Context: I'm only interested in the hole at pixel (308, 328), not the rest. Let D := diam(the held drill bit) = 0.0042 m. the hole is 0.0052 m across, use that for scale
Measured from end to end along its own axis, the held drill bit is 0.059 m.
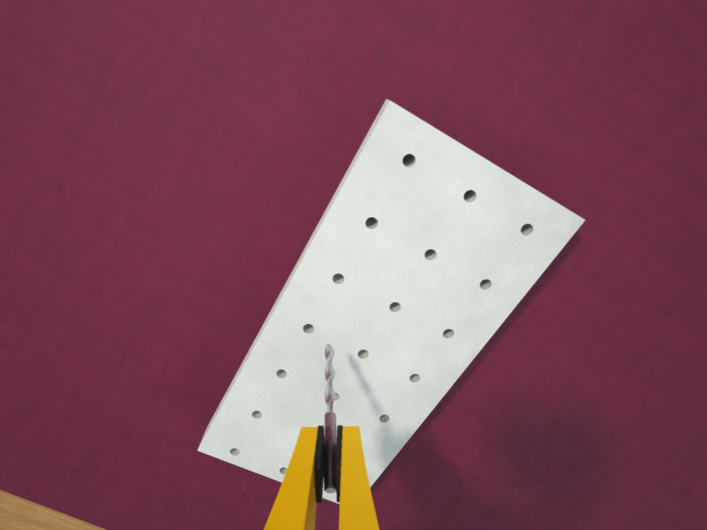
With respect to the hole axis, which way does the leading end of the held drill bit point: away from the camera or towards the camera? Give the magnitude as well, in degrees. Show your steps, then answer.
If it were straight, the held drill bit would be seen about 34° from end-on
It's seen about 47° from end-on
Its rear end leans 47 - 34 = 13° away from the camera, so its leading end points towards the camera
Answer: 13° towards
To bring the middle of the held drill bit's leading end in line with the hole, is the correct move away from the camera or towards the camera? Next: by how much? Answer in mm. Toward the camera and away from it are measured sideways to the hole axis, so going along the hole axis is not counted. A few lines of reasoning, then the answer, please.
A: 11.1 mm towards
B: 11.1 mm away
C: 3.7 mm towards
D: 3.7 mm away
Leading end at [329, 346], hole at [308, 328]
Gap along the axis ≈ 17.8 mm
Pushed straight in, it lands at [331, 324]
Its miss has a component of 7.0 px towards the camera
Scale that way ≈ 1.88 px/mm
Offset = 7.0 / 1.88 = 3.7 mm
Answer: D
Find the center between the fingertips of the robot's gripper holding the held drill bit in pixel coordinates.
[331, 441]
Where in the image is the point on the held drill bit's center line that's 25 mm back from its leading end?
[330, 396]
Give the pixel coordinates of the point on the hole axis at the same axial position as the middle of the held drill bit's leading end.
[304, 351]
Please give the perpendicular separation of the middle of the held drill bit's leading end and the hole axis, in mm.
10.9
